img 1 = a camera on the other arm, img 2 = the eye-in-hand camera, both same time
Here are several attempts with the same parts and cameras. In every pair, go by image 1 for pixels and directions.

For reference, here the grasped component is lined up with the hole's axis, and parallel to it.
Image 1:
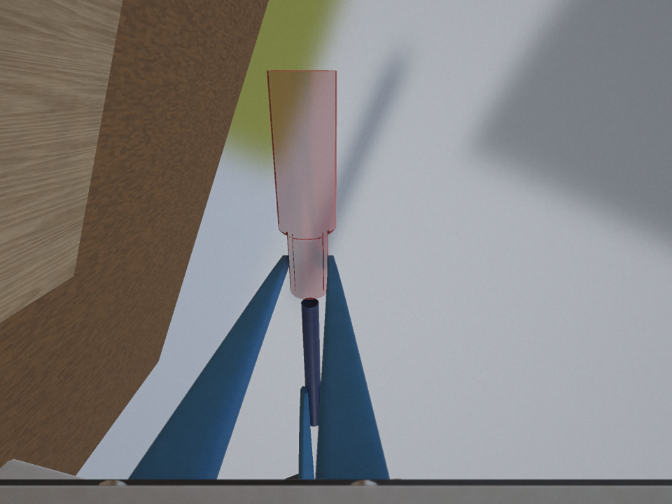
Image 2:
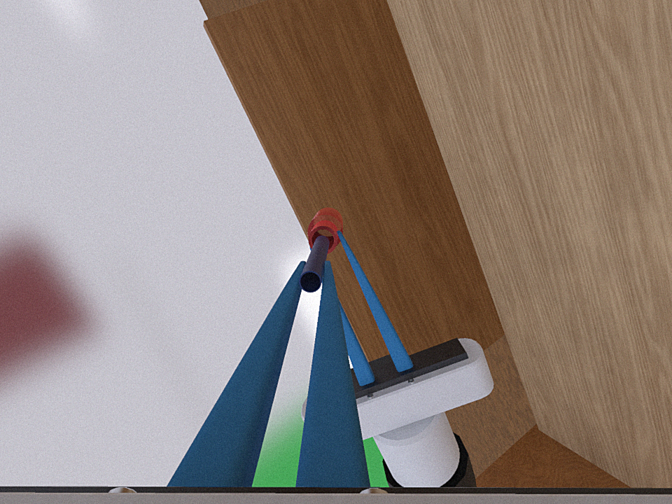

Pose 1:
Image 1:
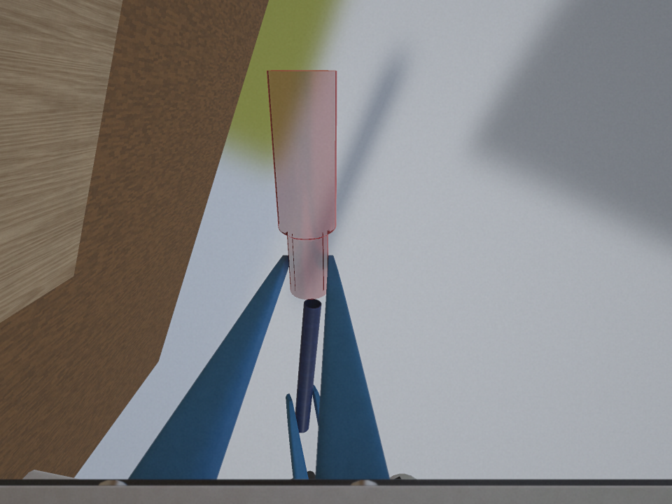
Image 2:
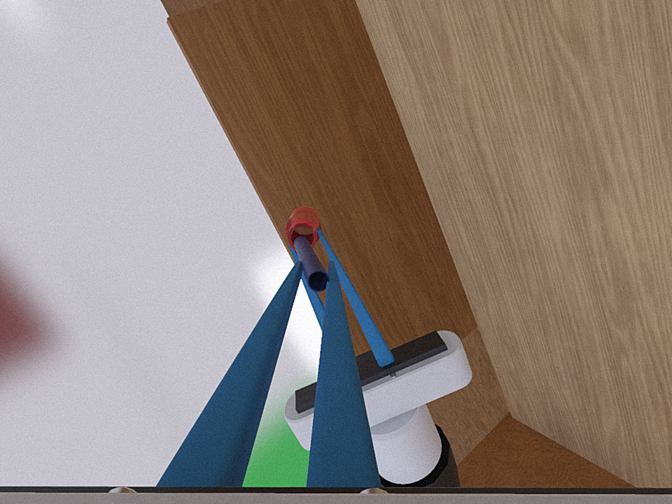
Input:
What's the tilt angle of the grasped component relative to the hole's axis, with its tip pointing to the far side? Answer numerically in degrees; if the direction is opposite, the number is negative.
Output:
2

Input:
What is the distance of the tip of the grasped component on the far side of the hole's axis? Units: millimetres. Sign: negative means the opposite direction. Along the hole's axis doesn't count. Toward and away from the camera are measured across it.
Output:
-2.0

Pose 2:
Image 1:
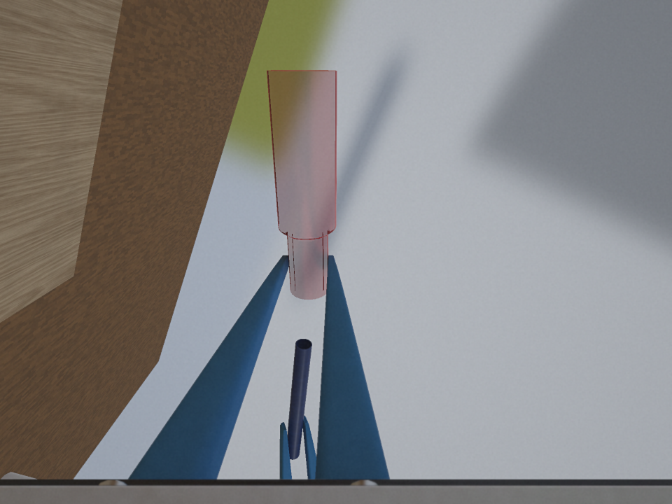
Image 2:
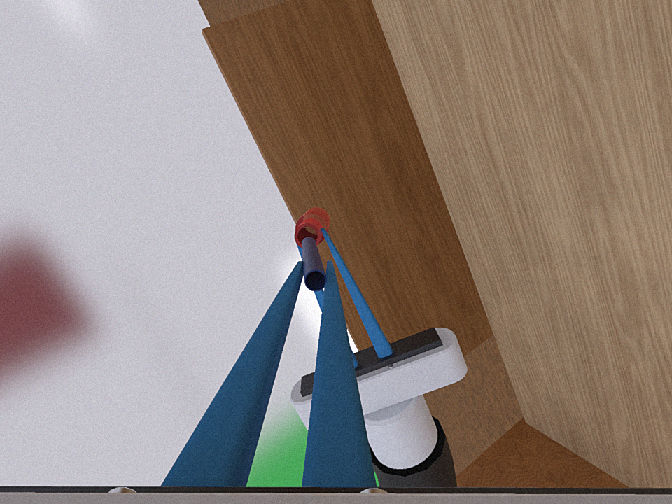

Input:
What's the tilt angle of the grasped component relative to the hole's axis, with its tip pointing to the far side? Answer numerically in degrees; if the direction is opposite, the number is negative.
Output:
1

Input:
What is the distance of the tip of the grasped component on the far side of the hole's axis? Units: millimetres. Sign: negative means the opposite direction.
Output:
-0.7

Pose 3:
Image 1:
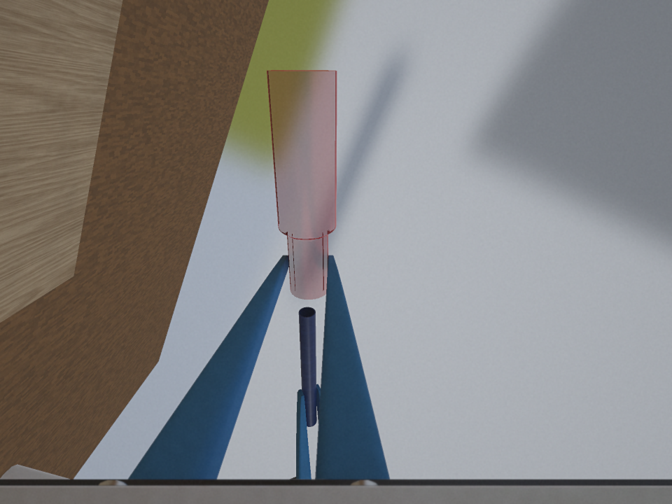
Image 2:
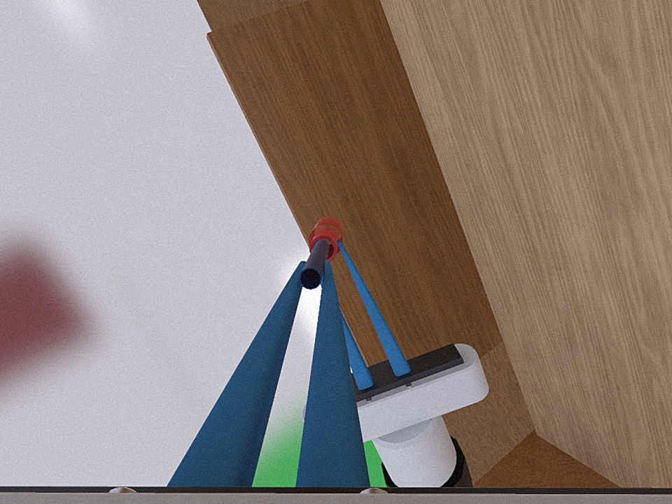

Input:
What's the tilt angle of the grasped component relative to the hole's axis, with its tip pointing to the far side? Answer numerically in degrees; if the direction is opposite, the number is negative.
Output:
-2

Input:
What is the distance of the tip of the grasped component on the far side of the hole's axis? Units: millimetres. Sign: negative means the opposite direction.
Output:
4.9

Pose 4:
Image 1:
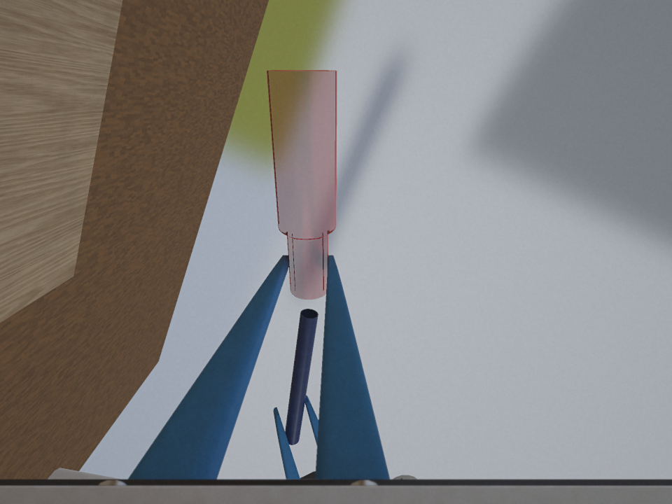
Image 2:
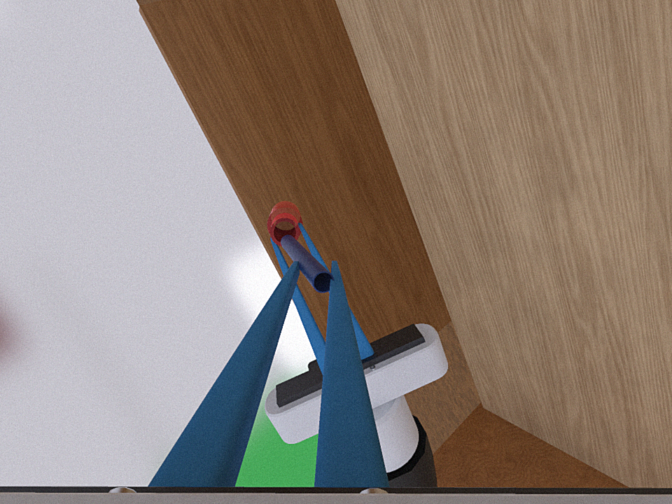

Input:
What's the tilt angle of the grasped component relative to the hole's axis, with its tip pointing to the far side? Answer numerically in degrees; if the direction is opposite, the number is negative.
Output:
3

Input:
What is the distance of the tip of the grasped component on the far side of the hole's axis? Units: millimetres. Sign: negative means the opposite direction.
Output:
-4.6

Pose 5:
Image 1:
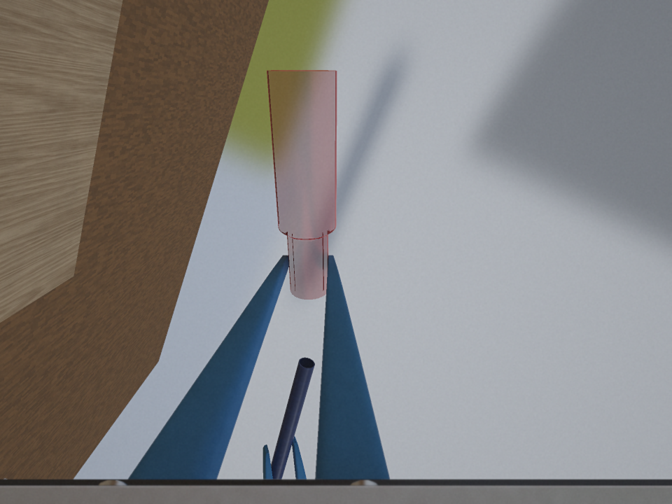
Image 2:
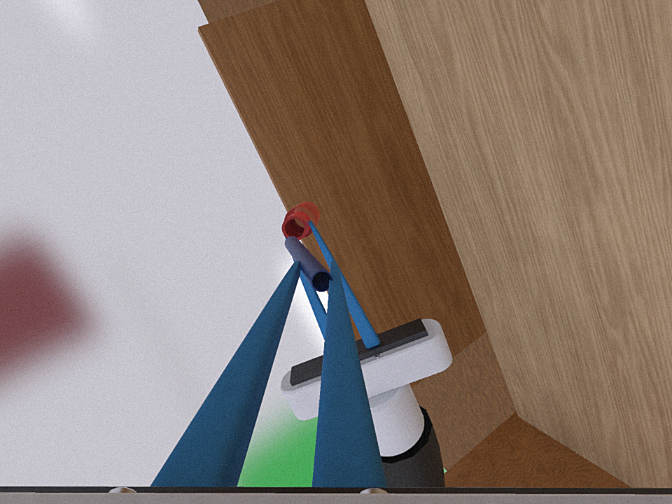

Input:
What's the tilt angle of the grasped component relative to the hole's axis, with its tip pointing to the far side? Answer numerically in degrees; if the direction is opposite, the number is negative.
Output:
5

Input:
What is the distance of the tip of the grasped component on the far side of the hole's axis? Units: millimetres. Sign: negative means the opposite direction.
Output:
-4.0
